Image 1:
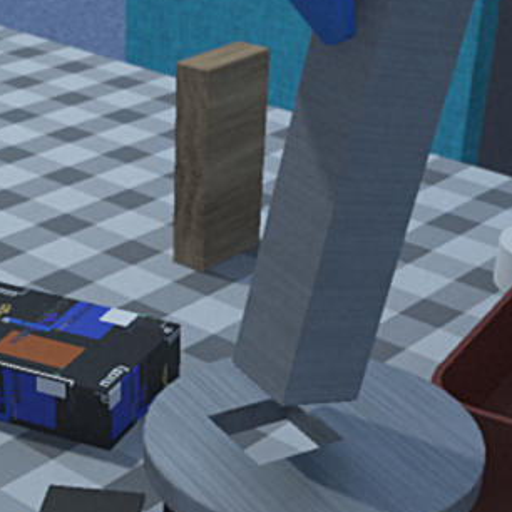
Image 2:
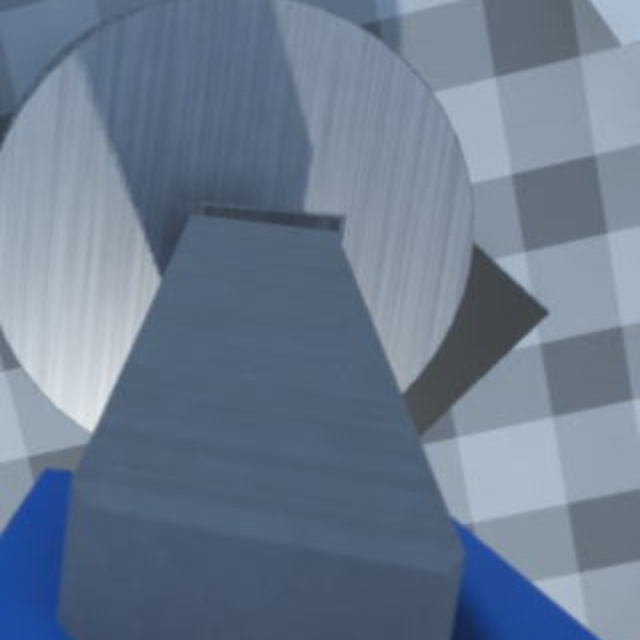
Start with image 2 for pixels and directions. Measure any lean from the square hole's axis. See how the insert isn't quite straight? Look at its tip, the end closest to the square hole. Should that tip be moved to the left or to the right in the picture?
Left
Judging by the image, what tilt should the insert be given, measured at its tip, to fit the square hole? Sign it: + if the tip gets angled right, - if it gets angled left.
-12°
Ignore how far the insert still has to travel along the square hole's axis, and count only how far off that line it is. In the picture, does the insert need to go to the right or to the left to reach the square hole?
It needs to go to the right.
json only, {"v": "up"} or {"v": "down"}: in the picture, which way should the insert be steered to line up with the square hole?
{"v": "down"}
